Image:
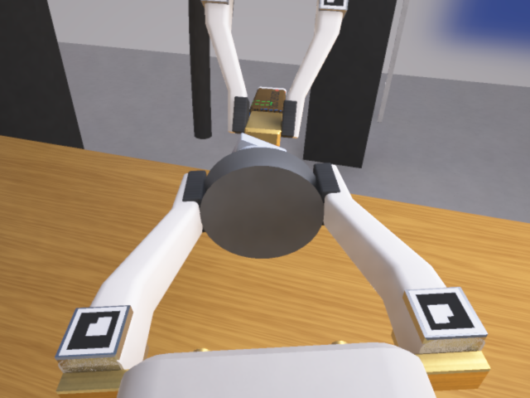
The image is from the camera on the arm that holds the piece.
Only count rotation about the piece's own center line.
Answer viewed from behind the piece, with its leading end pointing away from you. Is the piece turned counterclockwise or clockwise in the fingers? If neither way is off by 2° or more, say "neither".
Clockwise

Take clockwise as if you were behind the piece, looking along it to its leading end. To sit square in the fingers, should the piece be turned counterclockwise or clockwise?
Counterclockwise

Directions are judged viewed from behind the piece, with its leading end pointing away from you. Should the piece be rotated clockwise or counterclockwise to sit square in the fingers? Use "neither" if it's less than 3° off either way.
Counterclockwise
